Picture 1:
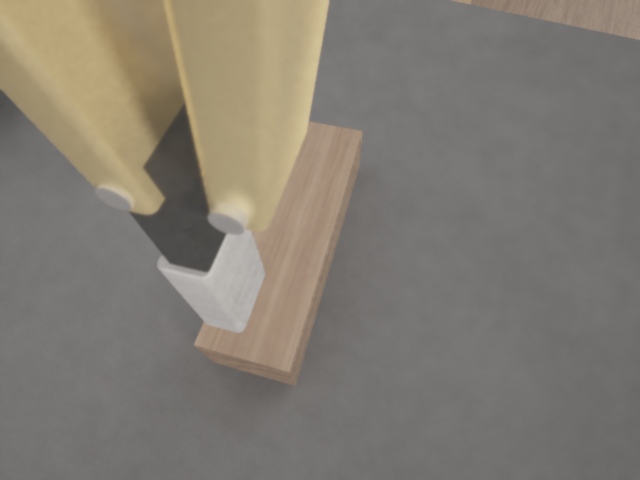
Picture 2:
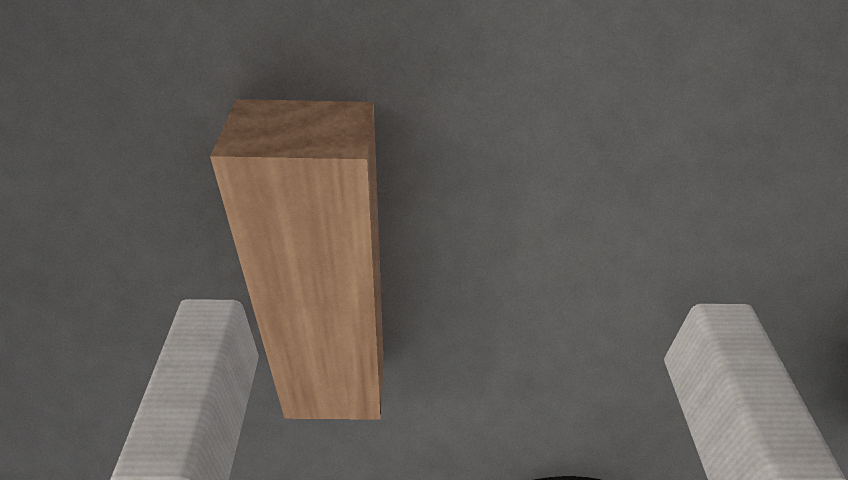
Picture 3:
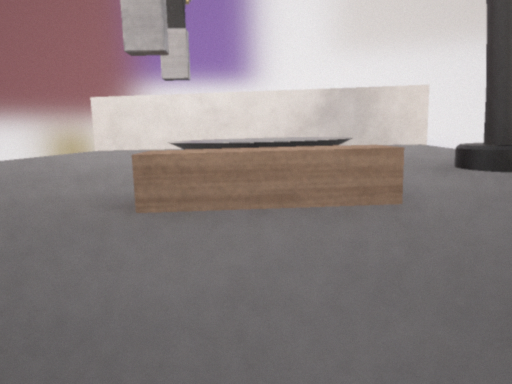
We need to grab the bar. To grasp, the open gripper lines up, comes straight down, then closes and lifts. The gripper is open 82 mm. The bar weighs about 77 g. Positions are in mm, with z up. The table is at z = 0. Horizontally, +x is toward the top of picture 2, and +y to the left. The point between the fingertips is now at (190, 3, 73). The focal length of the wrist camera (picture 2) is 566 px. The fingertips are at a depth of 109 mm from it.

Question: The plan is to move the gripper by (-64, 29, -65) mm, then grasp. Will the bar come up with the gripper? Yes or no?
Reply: Yes

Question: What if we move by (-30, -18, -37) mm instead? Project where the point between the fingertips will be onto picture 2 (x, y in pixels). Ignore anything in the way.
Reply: (517, 289)

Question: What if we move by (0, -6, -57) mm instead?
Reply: (476, 159)

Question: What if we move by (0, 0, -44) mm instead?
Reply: (454, 188)

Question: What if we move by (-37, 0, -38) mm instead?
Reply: (451, 304)

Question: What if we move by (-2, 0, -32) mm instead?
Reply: (457, 228)

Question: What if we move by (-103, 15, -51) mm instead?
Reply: (405, 387)
